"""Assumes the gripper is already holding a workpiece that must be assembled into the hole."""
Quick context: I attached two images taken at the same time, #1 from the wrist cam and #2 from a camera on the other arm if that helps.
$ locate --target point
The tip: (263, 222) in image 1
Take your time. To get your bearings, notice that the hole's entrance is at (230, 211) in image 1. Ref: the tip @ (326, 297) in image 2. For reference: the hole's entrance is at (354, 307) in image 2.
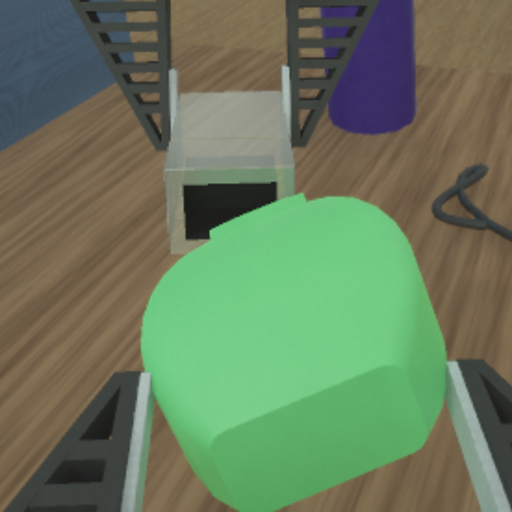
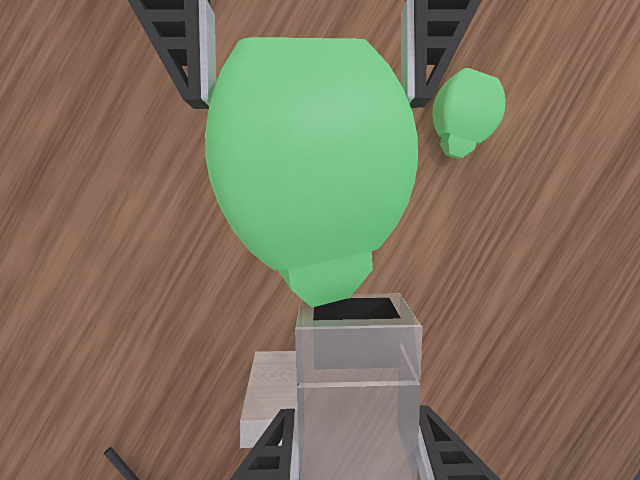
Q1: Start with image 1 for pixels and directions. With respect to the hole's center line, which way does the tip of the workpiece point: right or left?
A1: left
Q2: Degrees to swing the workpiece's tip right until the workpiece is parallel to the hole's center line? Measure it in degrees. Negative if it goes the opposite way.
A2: 5
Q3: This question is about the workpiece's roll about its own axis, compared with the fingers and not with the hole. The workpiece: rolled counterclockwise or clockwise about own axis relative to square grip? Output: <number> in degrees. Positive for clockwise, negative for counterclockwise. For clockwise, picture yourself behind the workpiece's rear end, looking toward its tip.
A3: -20
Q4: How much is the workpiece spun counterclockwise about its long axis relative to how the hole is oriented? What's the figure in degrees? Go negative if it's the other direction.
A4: 20
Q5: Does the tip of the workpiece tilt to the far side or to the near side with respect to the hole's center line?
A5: far side
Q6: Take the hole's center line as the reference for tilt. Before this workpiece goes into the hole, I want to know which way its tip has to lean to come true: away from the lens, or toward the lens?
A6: Toward the lens
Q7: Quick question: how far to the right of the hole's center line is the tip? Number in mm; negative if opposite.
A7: 7.7
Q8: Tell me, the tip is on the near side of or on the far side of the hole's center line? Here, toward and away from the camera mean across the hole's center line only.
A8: far side
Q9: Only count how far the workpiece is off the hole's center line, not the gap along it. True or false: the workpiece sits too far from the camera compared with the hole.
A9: True
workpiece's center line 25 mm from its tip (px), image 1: (279, 284)
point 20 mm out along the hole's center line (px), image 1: (230, 265)
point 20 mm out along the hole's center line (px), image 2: (354, 236)
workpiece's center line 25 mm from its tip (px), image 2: (316, 208)
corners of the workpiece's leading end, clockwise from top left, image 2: (303, 296), (339, 287), (349, 297), (311, 307)
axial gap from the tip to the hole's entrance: 2.8 mm
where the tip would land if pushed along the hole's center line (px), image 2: (326, 306)
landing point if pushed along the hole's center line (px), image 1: (262, 215)
